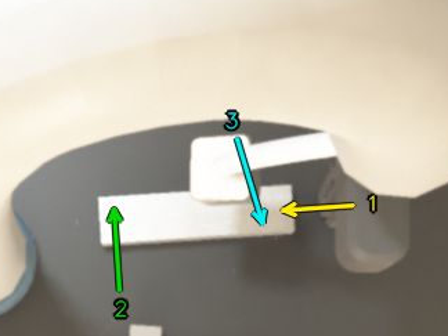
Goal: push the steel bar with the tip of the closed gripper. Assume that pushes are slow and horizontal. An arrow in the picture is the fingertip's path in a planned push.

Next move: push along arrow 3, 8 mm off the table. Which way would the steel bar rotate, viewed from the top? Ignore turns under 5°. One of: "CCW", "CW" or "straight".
CW

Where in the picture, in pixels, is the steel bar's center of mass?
(196, 215)

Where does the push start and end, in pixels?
From (237, 139) to (262, 222)
